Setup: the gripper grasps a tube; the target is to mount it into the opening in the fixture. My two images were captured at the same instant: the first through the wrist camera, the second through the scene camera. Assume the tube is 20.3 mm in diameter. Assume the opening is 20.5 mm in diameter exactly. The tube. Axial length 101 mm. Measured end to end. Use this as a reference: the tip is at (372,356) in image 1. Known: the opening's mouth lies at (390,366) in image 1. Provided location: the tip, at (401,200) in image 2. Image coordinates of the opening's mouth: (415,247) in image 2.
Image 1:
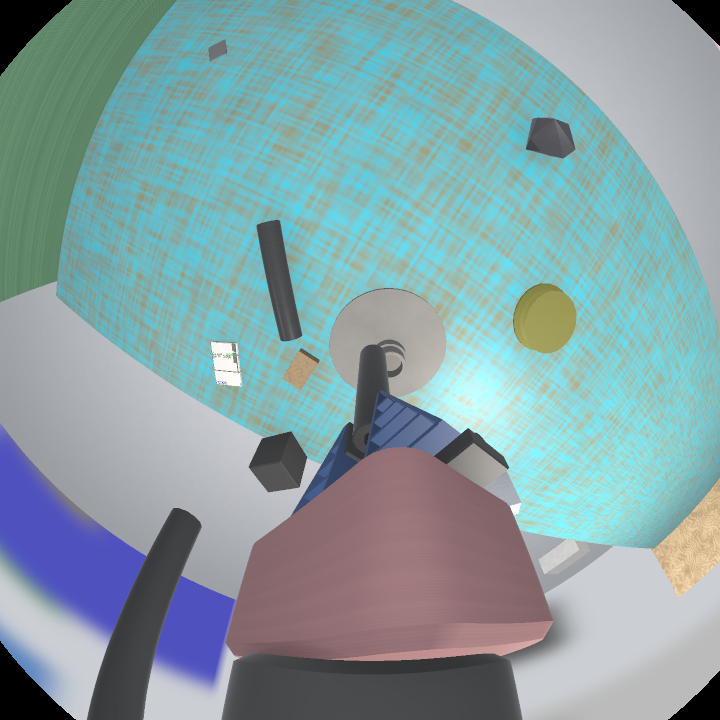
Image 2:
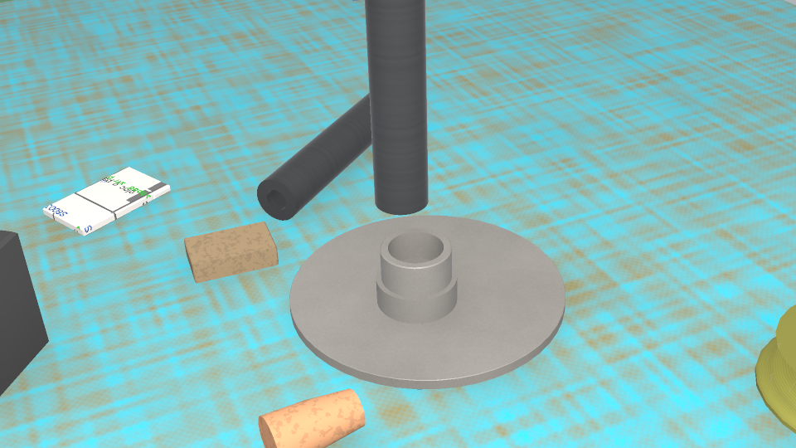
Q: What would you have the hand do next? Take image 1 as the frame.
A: Shift the tube 13.5 mm right and 13.9 mm away from the camera. Then push it straight in.

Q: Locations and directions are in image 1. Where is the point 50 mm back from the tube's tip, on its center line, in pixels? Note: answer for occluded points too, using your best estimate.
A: (373,387)

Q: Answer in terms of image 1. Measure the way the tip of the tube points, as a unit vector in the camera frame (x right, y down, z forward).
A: [0.00, -0.40, 0.92]

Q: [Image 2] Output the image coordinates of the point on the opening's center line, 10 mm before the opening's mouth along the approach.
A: (415,224)

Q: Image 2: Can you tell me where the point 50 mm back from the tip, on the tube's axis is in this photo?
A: (397,78)

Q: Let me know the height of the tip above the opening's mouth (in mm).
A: 8.6 mm

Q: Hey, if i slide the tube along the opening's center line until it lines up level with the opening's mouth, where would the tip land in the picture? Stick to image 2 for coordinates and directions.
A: (402,220)

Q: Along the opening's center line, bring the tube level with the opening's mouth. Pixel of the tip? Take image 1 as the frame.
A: (372,352)

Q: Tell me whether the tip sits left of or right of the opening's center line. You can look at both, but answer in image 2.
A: Left
